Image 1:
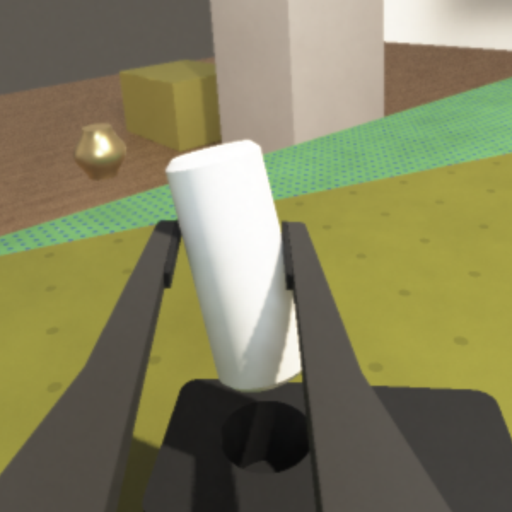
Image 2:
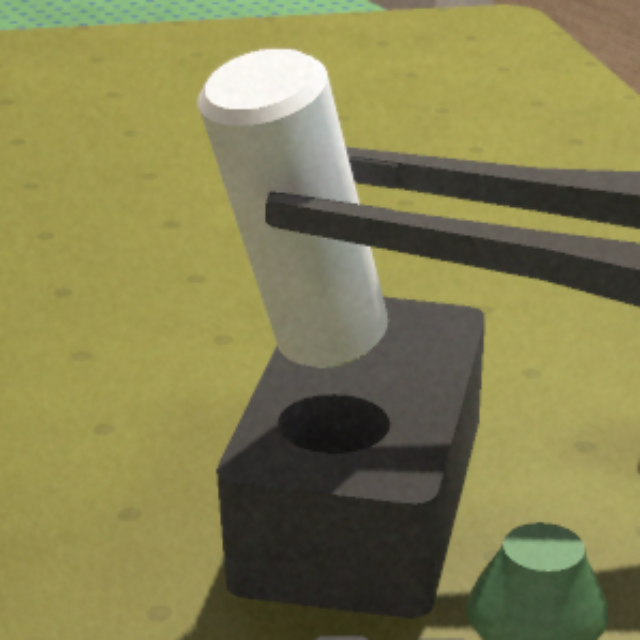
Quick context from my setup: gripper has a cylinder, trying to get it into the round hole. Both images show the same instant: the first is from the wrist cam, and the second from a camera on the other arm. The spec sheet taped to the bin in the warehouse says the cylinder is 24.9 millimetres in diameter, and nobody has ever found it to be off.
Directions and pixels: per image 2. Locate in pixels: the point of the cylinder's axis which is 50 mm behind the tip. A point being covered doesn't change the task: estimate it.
(273, 126)
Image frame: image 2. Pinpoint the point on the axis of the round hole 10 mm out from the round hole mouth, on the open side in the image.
(333, 384)
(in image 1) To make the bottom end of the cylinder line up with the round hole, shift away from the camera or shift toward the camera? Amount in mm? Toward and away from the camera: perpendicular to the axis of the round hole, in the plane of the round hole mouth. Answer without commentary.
Away, 0.3 mm
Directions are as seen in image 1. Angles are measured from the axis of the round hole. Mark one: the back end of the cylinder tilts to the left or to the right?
left
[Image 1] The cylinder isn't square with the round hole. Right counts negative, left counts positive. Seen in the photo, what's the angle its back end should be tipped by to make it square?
-10°
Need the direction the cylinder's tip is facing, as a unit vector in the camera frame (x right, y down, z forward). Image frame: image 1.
[0.24, 0.97, 0.07]
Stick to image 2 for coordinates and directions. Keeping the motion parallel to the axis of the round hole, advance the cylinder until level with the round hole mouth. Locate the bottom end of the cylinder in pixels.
(335, 421)
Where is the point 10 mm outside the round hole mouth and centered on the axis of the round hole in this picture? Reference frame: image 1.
(264, 404)
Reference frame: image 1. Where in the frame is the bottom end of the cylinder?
(265, 369)
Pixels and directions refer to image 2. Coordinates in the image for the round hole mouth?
(334, 423)
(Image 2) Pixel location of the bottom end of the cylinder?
(334, 336)
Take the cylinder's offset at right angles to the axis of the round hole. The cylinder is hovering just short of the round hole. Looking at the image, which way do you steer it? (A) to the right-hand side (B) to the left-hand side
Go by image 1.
B
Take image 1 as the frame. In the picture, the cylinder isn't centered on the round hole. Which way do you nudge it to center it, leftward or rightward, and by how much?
Leftward, 0.9 mm
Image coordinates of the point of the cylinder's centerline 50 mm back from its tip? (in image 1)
(219, 187)
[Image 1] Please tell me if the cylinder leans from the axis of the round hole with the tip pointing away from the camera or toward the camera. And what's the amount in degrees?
Toward, 12 degrees
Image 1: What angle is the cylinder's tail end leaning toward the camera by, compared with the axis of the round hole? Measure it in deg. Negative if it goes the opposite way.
-12
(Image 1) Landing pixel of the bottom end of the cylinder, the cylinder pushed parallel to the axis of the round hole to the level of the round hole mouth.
(269, 435)
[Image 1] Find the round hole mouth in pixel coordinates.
(266, 434)
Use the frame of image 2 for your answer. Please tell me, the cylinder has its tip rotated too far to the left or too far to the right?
Too far to the right.
